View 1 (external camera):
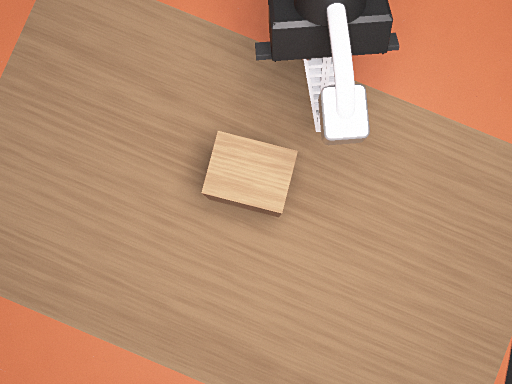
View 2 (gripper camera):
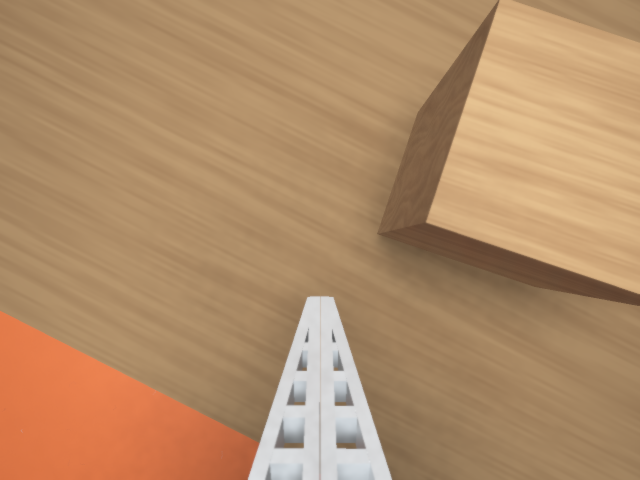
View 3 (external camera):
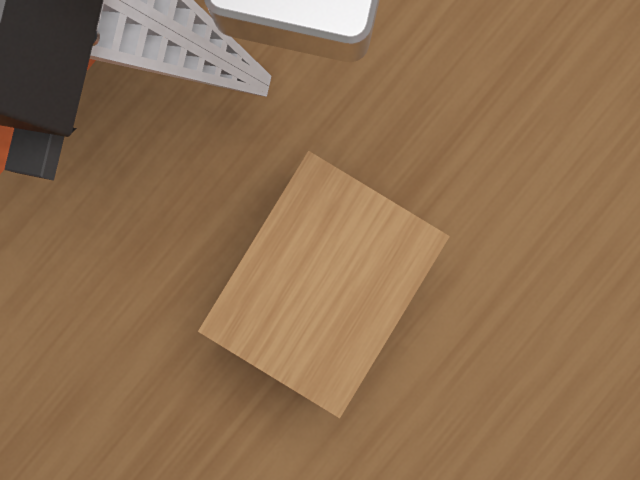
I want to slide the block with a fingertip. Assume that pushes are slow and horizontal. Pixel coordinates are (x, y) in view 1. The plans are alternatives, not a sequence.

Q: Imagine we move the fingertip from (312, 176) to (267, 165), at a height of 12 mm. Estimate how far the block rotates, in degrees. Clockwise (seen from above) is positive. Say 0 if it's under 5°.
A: -30

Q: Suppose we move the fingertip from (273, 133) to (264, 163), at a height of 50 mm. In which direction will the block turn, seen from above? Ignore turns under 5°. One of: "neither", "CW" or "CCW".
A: CW
